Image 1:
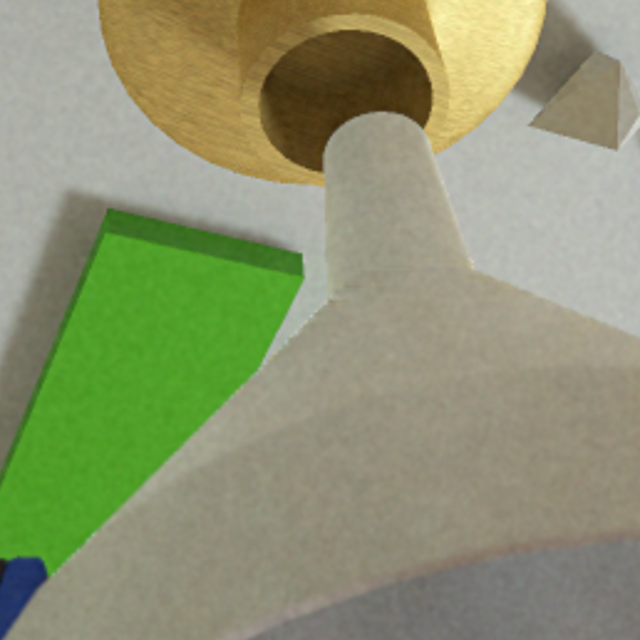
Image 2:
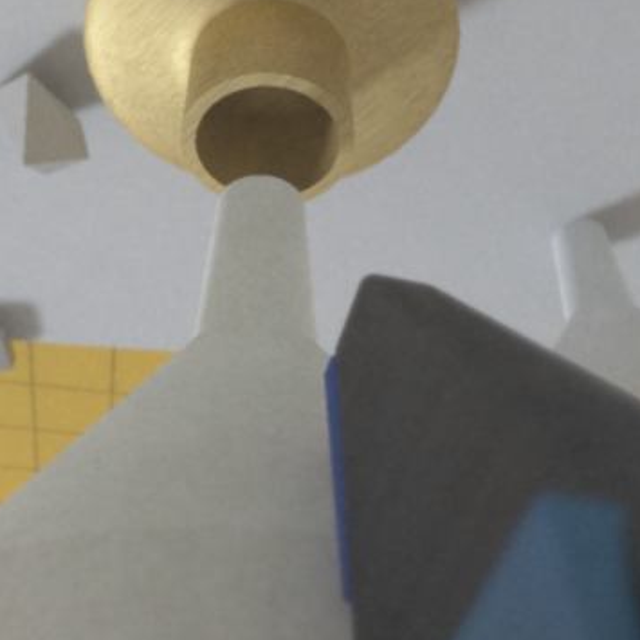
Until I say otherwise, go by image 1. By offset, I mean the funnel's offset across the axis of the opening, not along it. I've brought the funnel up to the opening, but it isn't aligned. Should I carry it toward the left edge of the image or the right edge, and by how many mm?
The left edge, 2.2 mm
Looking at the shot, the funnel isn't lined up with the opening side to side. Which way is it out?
Right
